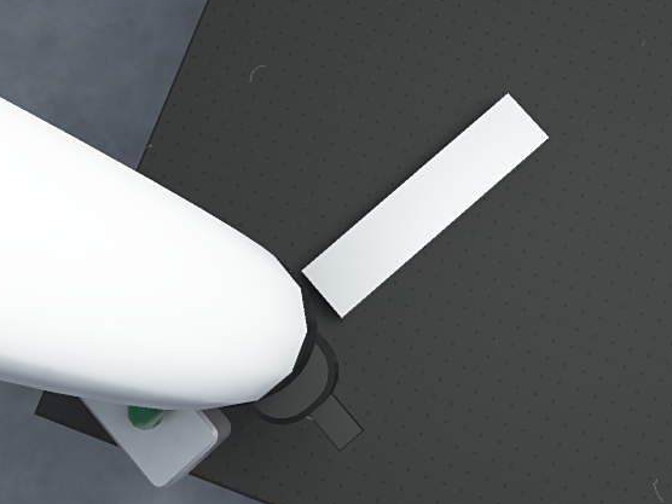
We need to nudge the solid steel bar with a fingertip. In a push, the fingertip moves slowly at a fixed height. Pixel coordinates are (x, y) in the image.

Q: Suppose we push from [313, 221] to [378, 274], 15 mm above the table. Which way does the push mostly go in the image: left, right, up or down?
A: right

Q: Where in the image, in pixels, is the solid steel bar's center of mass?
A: [425, 206]

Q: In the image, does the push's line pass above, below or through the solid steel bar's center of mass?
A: Below it

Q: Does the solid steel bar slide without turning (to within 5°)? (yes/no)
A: no
